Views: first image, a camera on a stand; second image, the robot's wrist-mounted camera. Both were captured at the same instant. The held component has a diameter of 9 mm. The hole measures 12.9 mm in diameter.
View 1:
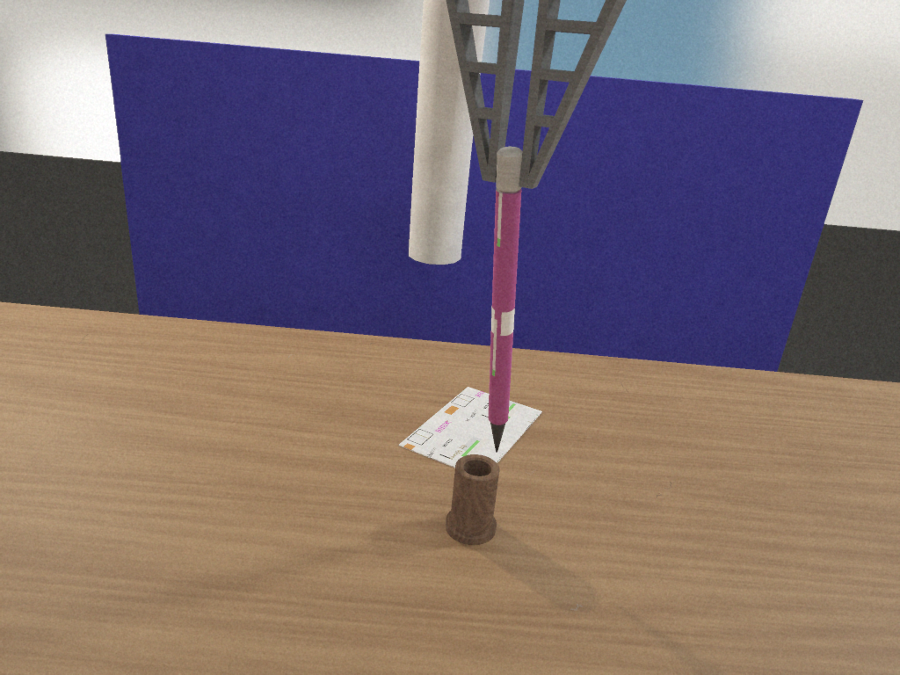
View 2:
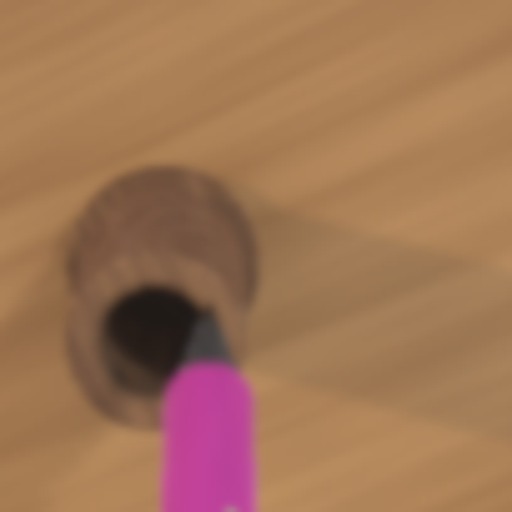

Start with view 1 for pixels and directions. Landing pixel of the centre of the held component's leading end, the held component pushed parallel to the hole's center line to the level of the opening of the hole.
(495, 464)

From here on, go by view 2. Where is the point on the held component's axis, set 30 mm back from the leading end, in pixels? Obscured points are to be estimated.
(208, 452)

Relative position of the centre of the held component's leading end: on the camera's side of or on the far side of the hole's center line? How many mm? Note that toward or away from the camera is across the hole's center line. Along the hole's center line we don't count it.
camera's side, 7 mm

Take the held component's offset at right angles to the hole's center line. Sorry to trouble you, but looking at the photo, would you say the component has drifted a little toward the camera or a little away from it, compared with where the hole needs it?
toward

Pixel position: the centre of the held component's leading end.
(209, 306)

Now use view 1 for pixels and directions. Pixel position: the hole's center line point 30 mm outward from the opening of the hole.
(484, 410)

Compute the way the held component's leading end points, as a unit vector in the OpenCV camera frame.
[0.01, 0.82, 0.57]

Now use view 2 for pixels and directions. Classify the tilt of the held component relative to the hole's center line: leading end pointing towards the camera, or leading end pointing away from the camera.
towards

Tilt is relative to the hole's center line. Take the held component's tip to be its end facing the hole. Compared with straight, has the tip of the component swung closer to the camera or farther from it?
closer

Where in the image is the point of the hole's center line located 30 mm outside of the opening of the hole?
(146, 433)

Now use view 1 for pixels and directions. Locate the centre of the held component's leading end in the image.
(496, 451)

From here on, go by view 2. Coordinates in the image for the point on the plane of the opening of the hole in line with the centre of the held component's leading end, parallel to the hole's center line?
(209, 289)

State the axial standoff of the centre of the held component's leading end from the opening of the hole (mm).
7 mm

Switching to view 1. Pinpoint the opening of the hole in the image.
(477, 466)

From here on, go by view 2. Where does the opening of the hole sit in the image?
(155, 345)

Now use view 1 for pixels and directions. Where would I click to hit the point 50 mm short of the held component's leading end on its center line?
(500, 365)
